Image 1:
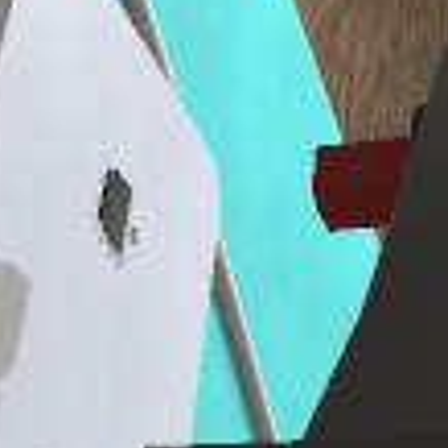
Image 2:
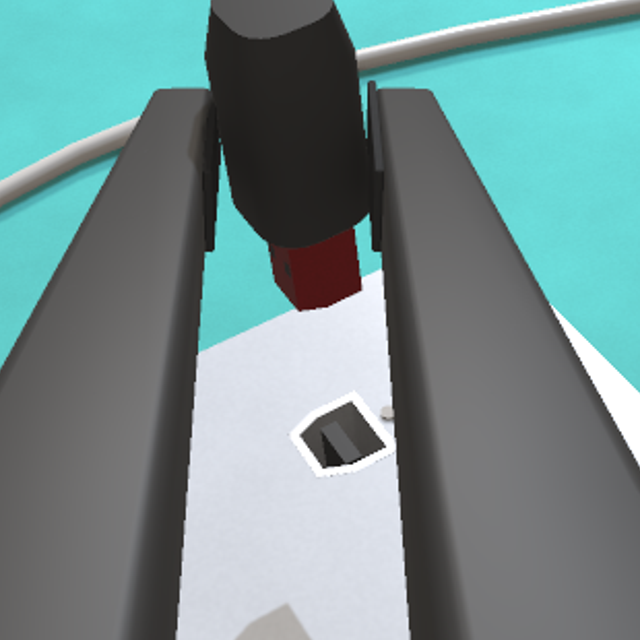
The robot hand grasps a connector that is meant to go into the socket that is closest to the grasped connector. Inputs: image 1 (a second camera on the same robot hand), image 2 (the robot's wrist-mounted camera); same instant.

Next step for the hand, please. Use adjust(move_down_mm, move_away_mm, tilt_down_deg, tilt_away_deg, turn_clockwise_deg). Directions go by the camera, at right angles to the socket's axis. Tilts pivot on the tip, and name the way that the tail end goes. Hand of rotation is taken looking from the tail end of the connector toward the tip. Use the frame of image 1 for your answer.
adjust(0.1, -0.1, 0, 0, 1)
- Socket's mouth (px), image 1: (114, 207)
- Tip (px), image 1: (321, 184)
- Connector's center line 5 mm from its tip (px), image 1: (363, 180)
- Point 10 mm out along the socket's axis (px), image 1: (195, 199)
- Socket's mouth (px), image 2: (340, 437)
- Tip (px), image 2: (315, 284)
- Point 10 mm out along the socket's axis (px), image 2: (331, 381)
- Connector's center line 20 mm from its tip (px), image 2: (293, 142)
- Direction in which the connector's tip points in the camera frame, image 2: [0.12, 0.78, 0.61]
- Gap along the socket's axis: 25 mm
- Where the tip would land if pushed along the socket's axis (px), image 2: (339, 437)
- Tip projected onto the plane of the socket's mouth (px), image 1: (114, 206)
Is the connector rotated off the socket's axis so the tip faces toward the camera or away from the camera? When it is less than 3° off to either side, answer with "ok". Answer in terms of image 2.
ok
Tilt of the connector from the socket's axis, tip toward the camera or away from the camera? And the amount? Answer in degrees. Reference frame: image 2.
0°
